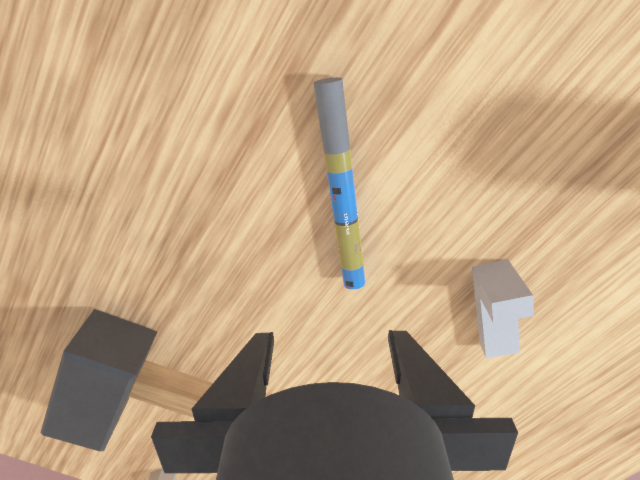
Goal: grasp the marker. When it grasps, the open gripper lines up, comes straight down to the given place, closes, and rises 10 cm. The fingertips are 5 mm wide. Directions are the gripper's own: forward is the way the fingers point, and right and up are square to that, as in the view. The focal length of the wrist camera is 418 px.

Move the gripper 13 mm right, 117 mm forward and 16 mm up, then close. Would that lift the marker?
Yes.

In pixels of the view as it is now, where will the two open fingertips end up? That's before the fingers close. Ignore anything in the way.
(311, 187) and (385, 186)
